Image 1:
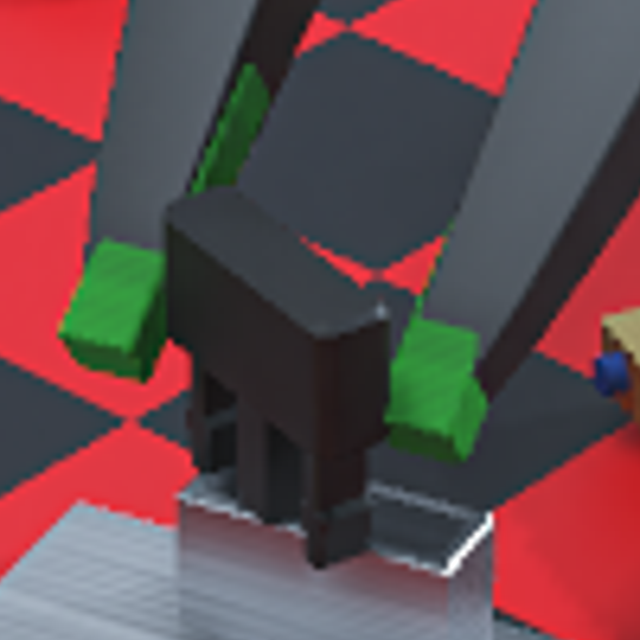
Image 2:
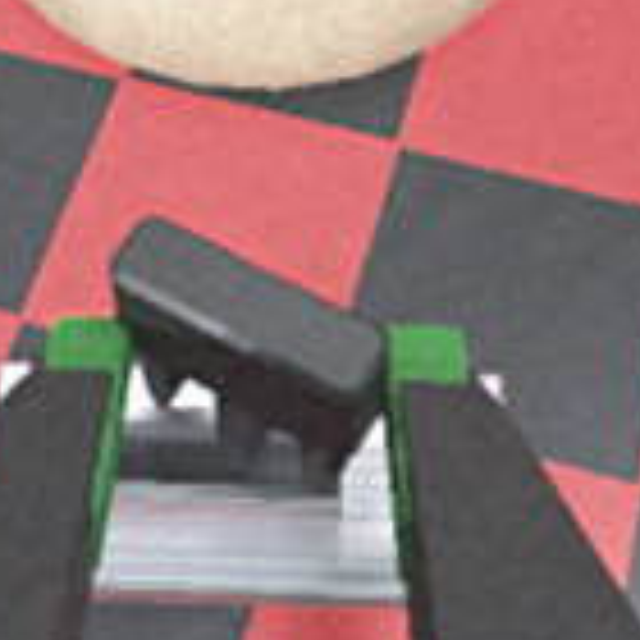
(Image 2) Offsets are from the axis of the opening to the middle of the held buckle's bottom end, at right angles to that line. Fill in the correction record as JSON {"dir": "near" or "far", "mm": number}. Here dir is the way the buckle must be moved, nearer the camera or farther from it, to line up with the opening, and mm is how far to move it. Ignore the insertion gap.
{"dir": "near", "mm": 3}
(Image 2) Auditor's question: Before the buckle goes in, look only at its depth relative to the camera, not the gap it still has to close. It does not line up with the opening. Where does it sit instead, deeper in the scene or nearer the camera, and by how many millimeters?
Deeper in the scene, 3 mm
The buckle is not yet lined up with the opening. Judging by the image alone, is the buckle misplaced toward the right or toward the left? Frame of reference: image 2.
Toward the right
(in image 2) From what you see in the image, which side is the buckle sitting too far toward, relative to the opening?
The right
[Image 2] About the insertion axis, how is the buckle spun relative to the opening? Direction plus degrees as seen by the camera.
CW 29°
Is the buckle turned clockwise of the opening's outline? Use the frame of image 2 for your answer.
Yes.
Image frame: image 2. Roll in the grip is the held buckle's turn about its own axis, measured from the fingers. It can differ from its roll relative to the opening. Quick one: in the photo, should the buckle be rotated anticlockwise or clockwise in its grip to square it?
It should be rotated anticlockwise in its grip.
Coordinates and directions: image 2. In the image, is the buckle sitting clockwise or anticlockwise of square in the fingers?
clockwise
